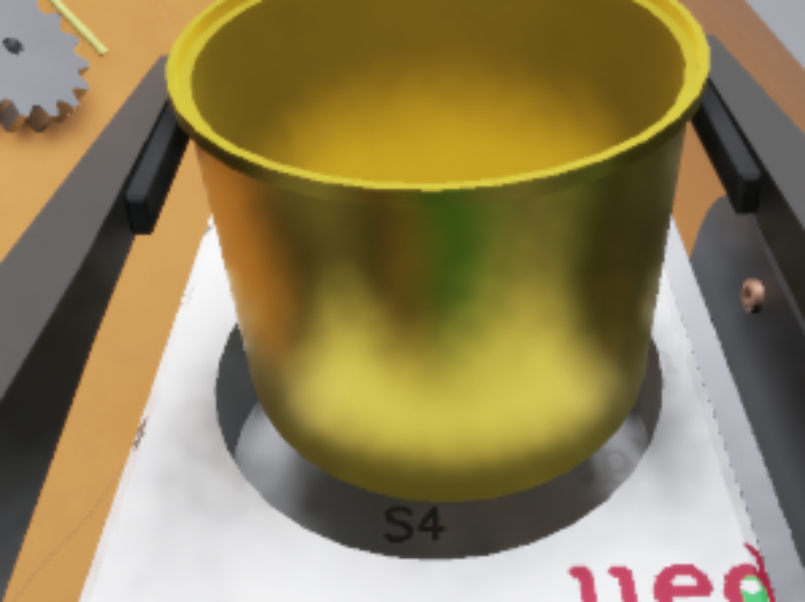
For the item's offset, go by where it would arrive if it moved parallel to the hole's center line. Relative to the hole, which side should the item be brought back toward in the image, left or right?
Left

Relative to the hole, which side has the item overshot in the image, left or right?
Right

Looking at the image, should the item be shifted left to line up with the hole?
Yes
